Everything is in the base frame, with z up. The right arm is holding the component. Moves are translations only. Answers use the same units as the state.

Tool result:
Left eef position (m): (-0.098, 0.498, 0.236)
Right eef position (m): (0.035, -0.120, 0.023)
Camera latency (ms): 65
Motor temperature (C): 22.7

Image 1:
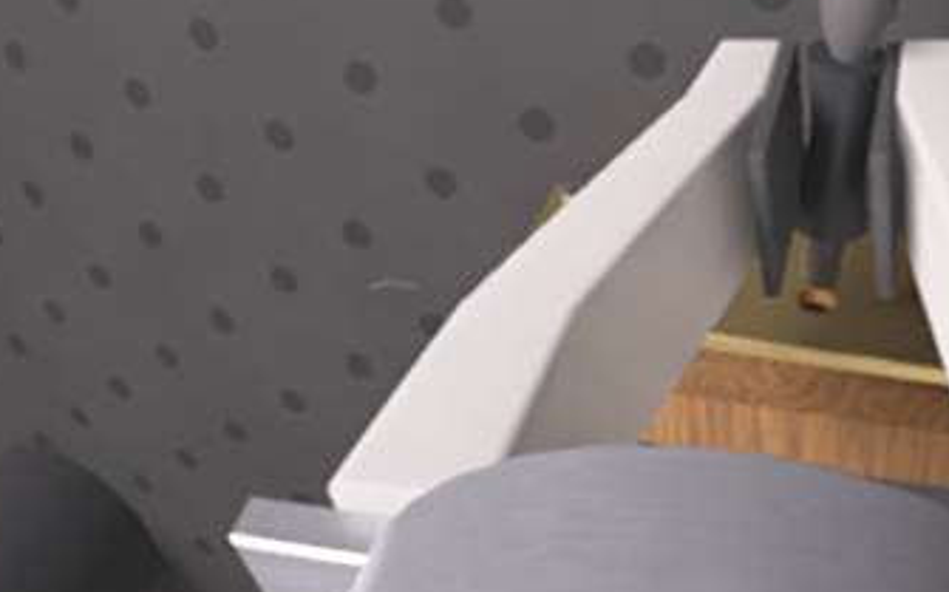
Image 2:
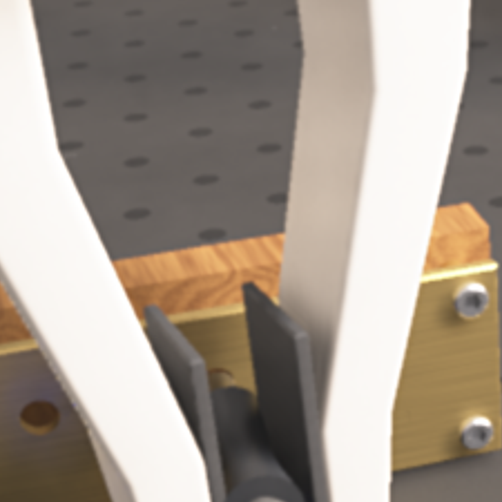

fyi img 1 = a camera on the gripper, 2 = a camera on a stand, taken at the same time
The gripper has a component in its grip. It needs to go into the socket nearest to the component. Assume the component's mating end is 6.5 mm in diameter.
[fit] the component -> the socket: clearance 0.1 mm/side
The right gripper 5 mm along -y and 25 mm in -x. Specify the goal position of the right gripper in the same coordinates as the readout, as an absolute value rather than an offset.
(0.010, -0.125, 0.023)
